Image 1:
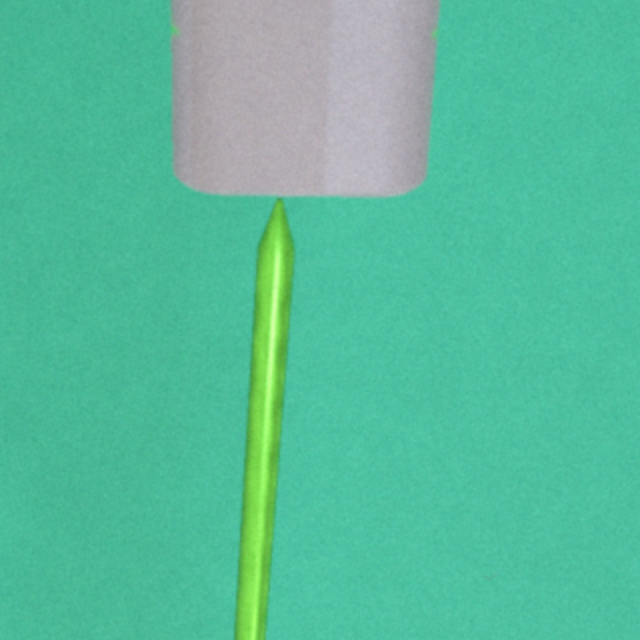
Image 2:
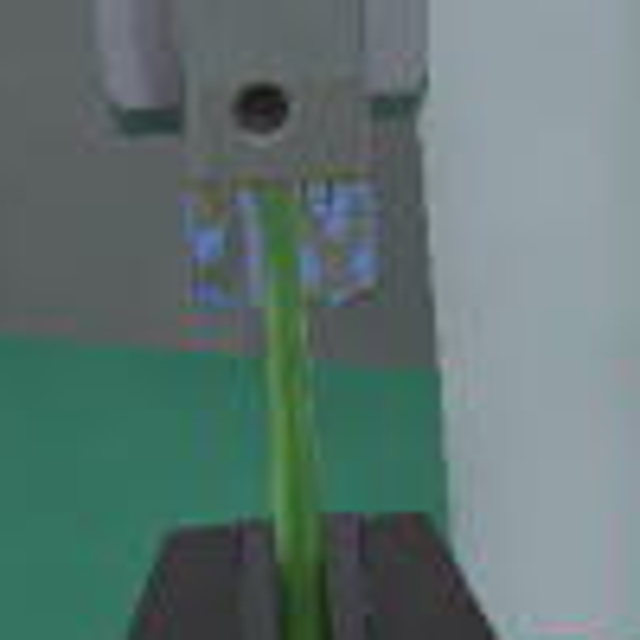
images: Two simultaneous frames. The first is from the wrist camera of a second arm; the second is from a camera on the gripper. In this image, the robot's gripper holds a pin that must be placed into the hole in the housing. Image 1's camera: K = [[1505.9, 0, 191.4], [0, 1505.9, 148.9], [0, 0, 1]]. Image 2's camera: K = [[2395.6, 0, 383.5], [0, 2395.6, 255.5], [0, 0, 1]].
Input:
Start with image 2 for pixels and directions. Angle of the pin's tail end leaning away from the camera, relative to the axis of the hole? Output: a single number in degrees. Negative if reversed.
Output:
3
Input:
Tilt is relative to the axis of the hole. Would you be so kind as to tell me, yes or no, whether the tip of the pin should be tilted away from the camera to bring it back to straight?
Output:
Yes
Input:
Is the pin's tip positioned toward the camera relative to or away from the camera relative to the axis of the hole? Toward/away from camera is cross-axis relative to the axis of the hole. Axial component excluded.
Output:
away
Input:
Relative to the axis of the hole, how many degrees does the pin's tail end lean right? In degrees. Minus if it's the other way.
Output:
-2
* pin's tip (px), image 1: [279, 199]
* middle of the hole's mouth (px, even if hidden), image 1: [278, 82]
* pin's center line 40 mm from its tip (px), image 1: [253, 589]
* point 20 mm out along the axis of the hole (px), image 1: [272, 326]
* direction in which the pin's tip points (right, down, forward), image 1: [0.03, -0.86, -0.50]
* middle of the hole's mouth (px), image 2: [262, 113]
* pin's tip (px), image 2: [276, 187]
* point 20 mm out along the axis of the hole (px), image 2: [276, 195]
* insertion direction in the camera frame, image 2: [-0.10, -0.36, 0.93]
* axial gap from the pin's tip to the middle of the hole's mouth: 0.0107 m
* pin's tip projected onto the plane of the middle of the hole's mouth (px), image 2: [268, 144]
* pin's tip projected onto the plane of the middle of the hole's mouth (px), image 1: [283, 66]
